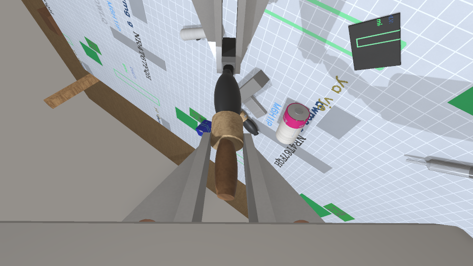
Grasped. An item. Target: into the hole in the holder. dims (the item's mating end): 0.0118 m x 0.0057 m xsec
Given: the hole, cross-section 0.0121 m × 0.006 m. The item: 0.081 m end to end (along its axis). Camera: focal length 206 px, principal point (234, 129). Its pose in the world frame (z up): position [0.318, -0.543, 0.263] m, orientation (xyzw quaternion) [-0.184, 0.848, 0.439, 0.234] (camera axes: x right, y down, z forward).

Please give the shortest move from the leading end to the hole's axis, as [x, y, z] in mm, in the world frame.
[0.0, 2.1, 0.0]
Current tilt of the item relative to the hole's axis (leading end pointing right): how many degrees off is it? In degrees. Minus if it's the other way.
0.0
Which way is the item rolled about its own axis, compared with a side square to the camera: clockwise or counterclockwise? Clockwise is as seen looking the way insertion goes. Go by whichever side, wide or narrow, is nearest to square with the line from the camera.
Counterclockwise
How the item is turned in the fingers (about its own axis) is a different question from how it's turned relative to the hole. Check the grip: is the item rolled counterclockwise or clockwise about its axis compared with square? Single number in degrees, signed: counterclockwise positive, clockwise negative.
21.5
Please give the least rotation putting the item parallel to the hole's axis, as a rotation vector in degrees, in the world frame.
[0, 0, 0]
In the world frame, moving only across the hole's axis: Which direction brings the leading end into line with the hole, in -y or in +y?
+y
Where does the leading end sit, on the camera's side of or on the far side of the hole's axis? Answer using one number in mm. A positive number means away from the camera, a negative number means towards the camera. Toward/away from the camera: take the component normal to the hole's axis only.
-2
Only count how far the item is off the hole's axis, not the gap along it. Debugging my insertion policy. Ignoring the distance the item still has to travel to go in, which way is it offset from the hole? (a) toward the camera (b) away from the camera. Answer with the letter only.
a
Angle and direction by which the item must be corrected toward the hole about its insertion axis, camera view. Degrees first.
21.5° clockwise
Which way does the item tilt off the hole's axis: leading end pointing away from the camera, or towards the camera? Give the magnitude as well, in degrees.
0.0 deg
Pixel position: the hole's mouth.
(228, 72)
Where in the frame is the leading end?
(228, 75)
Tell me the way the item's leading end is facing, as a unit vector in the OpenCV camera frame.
[0.00, -0.83, 0.55]
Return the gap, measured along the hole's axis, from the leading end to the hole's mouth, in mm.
6 mm
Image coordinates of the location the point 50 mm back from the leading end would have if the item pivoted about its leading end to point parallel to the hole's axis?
(227, 139)
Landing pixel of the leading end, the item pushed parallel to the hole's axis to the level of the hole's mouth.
(228, 69)
